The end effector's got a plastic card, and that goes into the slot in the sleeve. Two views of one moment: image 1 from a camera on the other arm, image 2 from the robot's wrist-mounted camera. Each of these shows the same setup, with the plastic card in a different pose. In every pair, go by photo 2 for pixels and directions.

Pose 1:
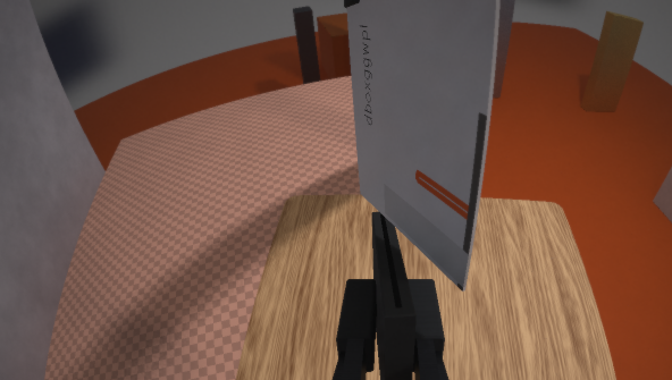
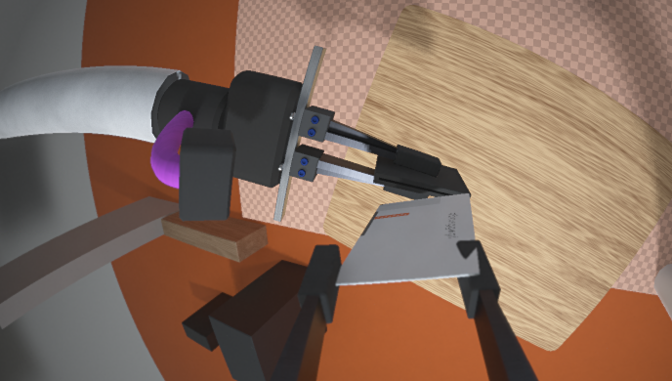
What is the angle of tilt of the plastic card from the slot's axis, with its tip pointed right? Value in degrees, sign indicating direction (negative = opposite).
9

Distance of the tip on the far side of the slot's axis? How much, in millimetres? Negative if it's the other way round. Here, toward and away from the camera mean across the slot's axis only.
4.7

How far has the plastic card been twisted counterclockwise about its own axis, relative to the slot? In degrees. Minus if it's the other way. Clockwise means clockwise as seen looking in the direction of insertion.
26

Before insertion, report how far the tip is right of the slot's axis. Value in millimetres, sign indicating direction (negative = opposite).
-1.2
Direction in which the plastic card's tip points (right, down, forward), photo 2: [0.16, -0.41, 0.90]
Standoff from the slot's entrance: 4.5 mm

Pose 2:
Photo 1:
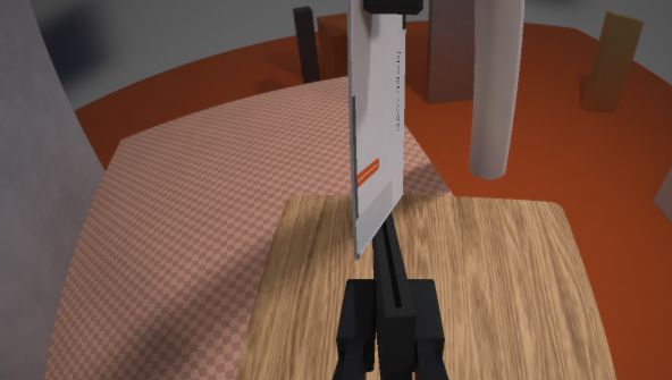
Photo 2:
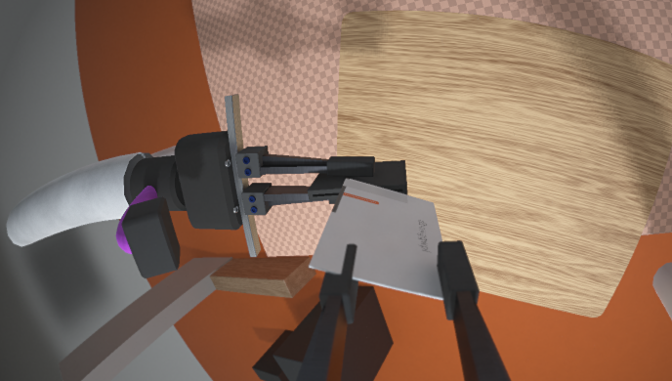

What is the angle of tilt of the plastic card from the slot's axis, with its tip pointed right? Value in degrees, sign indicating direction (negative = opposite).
0

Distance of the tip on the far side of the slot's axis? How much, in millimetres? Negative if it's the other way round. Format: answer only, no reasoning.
-5.2

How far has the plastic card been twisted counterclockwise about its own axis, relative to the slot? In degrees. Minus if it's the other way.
-20

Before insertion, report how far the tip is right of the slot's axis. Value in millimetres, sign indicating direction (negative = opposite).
19.4
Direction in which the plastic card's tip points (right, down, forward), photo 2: [-0.01, -0.49, 0.87]
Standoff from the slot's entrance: 0.3 mm

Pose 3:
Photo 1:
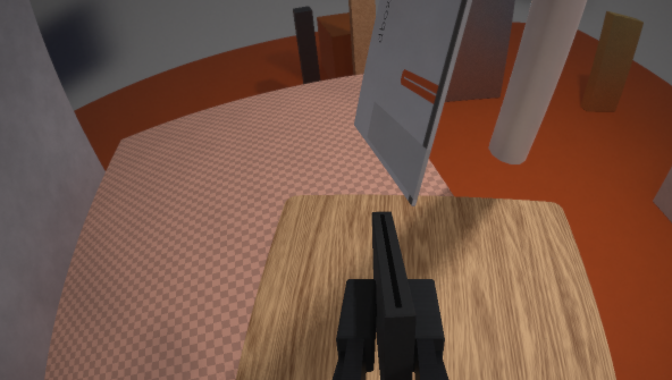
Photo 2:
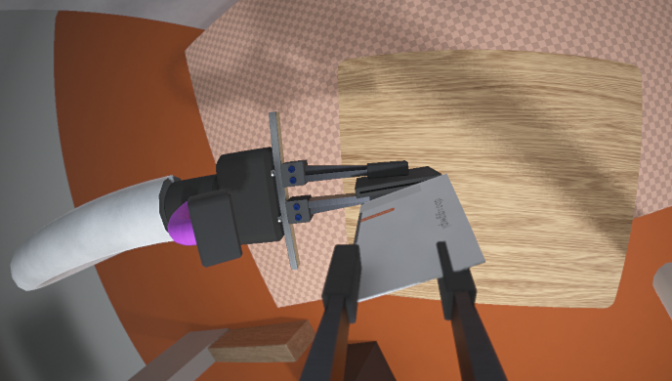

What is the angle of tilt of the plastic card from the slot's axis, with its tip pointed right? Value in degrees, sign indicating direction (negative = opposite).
5

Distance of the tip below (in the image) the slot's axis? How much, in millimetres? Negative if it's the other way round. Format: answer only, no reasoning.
-2.9

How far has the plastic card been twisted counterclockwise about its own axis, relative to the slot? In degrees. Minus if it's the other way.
13

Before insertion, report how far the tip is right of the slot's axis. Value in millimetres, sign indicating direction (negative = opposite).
-0.6
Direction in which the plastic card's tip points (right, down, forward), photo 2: [-0.03, -0.50, 0.87]
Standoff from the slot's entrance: 28.4 mm
